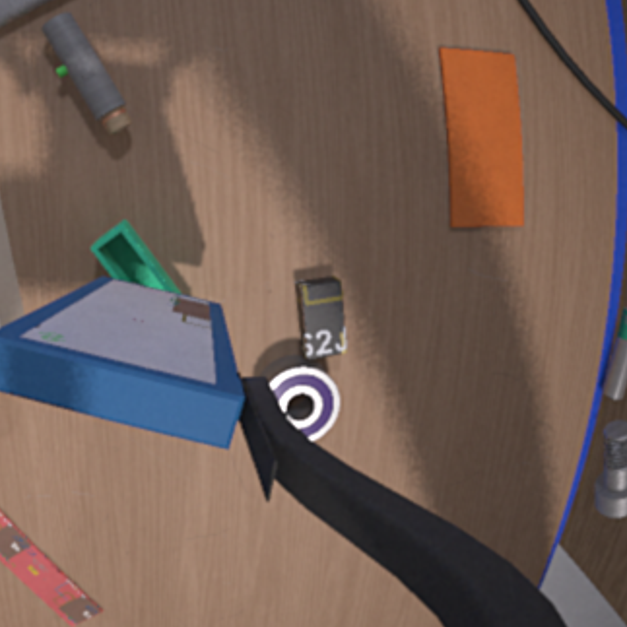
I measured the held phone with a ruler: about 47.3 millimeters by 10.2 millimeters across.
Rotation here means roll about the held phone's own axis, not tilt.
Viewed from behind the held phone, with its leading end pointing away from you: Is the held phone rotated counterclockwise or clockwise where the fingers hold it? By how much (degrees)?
clockwise, 10°

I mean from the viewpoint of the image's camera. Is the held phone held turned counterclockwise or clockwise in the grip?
clockwise

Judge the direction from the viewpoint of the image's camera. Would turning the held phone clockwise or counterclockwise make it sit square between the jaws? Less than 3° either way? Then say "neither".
counterclockwise
